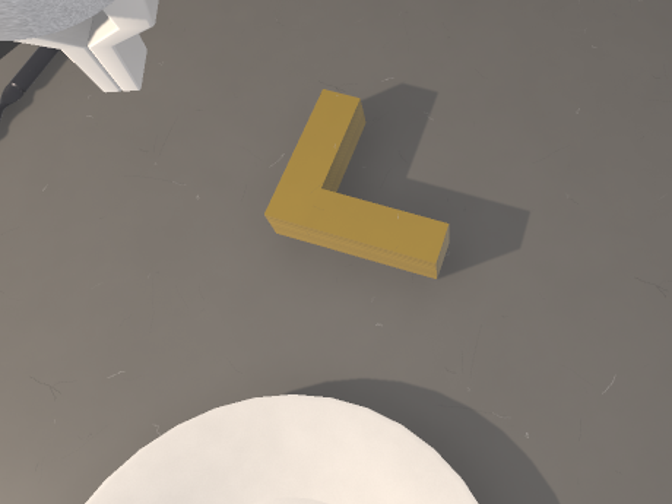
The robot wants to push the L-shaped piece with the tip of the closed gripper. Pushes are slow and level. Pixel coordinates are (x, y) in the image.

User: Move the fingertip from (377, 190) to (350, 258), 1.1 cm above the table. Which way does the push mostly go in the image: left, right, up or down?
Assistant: down

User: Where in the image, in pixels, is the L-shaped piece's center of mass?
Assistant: (346, 196)

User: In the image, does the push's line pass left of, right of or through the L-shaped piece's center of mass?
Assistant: Right of it

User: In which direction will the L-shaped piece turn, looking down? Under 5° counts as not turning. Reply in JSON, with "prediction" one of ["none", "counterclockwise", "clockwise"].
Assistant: {"prediction": "clockwise"}
